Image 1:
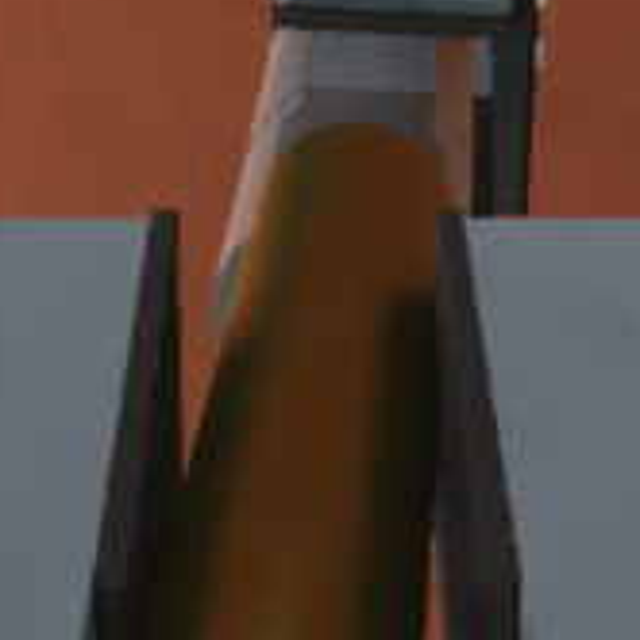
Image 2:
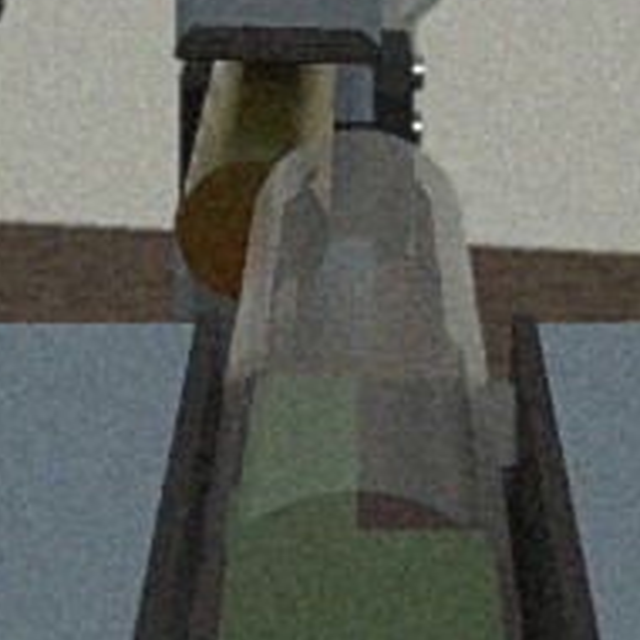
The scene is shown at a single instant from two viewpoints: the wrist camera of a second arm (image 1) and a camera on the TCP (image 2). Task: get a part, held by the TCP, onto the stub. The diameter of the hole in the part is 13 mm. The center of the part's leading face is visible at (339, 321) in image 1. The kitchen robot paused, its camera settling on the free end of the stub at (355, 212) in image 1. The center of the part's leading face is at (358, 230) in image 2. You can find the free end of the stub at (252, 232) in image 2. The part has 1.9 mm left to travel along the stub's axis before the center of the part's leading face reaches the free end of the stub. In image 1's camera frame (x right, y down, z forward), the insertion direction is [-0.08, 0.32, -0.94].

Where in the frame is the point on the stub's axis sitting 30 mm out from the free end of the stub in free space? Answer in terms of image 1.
(380, 63)
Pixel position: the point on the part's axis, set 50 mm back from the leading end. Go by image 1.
(370, 75)
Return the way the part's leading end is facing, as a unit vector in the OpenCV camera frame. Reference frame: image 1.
[-0.07, 0.32, -0.94]
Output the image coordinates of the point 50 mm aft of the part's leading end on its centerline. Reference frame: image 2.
(356, 524)
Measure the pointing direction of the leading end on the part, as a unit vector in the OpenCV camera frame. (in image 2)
[-0.02, -0.34, 0.94]
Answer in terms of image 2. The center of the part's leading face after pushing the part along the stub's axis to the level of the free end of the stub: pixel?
(358, 221)
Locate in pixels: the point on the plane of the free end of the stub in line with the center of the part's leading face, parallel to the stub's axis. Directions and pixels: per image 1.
(337, 333)
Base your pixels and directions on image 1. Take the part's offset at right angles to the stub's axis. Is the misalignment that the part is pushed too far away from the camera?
Yes
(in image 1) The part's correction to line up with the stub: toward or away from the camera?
Toward
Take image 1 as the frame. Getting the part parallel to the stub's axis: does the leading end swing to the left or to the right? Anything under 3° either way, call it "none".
none
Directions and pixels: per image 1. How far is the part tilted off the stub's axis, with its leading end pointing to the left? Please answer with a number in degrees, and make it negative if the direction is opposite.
-1
